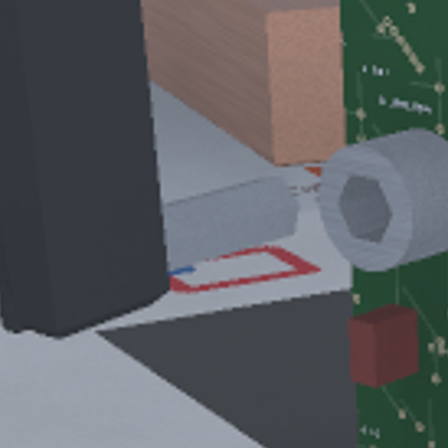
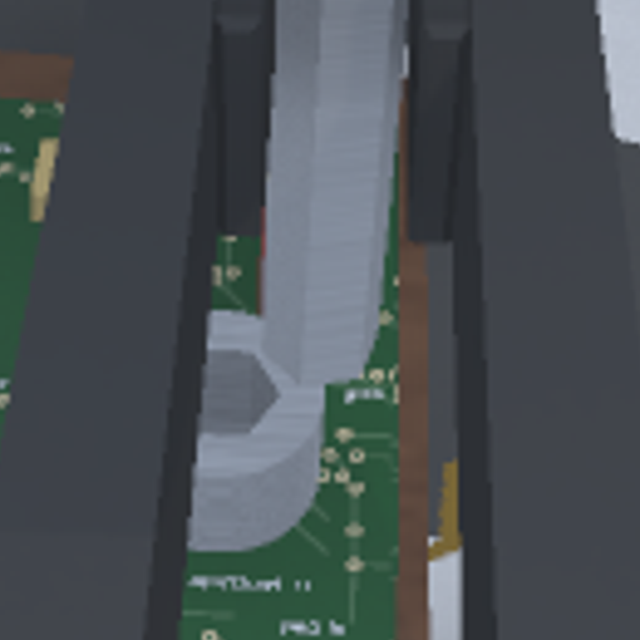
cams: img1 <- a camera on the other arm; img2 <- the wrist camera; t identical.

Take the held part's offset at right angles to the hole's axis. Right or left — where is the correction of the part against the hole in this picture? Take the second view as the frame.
Left
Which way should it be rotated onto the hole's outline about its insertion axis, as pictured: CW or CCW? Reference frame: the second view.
CW
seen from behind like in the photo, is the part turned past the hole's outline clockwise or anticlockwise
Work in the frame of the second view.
anticlockwise
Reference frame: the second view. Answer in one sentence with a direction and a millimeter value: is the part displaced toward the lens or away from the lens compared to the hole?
It is displaced 0.8 mm toward the lens.
